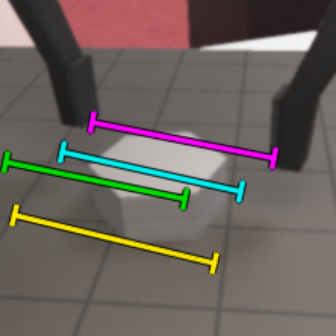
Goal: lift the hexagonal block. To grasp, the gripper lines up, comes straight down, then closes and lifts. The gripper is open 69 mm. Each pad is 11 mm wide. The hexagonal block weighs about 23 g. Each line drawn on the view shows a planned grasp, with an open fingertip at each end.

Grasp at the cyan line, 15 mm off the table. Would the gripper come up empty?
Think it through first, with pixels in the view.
Open fingertips: (62, 152) and (240, 191)
Way in: clear.
The fingers overlap it by 3 mm from their tips.
Width at the pads: 39 mm
Once gripped, the pads press on it head-on.
Weight: about 23 g
Center of mass: (160, 184), 2 mm horizontally from the middle of where it's gripped
The pads can hold that.
Answer: No
